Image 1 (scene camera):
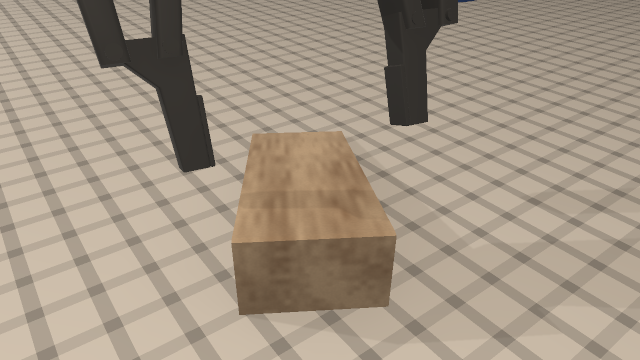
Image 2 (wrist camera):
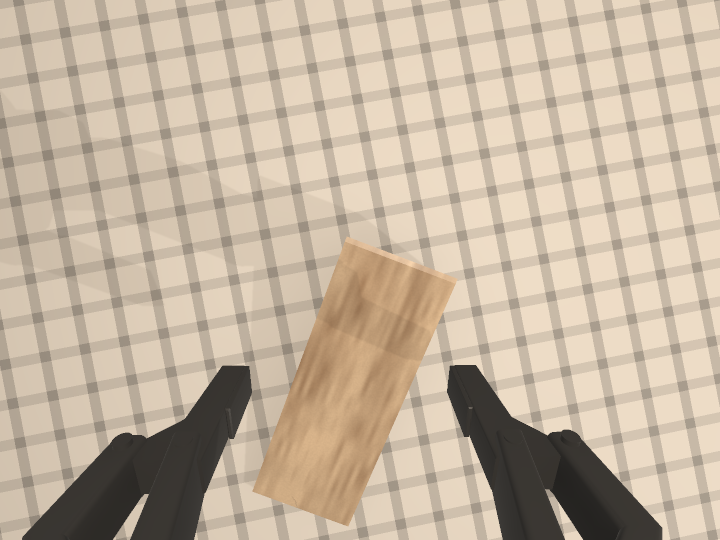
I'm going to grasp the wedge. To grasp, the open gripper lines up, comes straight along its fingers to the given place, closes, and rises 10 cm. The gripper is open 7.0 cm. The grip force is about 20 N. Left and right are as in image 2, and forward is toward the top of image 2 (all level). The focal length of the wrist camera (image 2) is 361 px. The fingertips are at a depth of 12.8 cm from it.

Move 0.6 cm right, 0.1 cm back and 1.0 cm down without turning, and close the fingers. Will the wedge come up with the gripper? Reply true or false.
false

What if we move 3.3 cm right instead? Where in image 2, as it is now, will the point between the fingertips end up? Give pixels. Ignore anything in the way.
(442, 378)

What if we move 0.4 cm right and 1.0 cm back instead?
(361, 406)

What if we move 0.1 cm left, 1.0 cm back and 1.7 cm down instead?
(348, 390)

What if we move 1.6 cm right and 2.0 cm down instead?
(389, 364)

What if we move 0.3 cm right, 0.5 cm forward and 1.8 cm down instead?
(356, 354)
